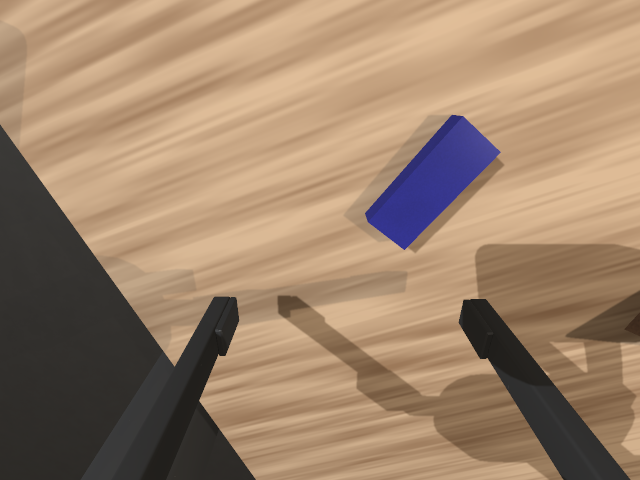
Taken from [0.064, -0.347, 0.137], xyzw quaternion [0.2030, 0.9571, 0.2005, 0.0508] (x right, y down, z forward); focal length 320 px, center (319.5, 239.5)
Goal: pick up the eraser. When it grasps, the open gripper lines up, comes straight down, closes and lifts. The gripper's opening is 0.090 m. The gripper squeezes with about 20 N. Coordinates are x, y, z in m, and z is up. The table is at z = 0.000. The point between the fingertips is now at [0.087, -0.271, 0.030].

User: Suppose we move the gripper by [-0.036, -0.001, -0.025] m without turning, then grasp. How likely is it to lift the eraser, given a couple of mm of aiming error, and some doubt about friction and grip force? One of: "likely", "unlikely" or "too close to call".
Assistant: unlikely

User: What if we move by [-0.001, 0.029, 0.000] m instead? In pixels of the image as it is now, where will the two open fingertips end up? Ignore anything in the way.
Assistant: [274, 358] and [480, 360]

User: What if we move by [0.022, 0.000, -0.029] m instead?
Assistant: [214, 288] and [394, 290]
